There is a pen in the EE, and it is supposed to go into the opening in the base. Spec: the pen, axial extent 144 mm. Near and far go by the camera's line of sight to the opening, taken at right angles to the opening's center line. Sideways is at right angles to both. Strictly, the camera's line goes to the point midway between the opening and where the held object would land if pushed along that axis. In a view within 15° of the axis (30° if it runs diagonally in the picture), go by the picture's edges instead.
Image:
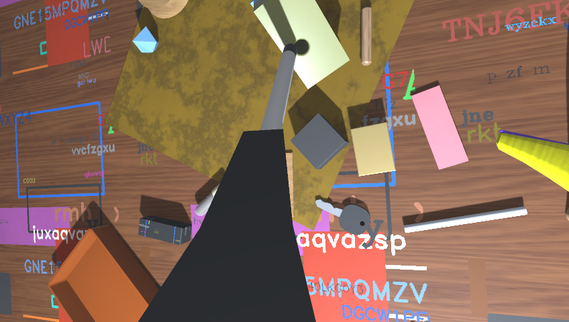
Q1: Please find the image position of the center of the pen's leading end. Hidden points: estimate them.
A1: (290, 49)
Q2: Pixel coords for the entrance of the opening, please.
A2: (301, 47)
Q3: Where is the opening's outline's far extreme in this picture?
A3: (304, 54)
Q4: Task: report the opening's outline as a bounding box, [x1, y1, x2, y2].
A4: [294, 39, 309, 54]
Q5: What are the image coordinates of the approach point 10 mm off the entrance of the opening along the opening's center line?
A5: (303, 50)
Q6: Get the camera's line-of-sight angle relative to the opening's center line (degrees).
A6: 16 deg
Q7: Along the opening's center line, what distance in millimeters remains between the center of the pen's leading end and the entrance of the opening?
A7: Unclear at this size: roughly 0 to 22 mm. A closer look would settle it.
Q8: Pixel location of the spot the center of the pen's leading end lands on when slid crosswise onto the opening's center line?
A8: (303, 50)
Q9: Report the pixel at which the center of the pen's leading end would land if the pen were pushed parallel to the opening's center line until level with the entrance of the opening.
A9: (289, 46)
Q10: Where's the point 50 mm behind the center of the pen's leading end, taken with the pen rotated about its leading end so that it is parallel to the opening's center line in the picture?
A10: (299, 72)
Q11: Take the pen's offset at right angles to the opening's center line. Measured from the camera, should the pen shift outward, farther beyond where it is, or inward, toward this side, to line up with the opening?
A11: Outward
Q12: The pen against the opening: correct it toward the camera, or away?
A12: away
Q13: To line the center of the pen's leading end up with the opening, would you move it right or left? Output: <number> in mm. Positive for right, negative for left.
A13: 8
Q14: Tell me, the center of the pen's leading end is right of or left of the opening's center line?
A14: left
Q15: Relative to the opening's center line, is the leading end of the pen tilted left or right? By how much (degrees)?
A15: right, 12 deg
